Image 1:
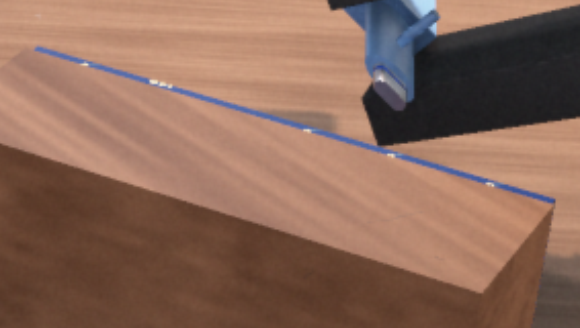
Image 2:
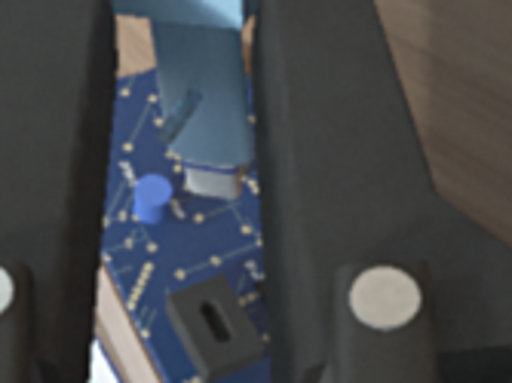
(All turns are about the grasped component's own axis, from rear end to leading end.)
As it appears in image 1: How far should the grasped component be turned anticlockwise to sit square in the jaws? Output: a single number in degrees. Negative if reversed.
-23

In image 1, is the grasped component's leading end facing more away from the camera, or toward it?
Toward
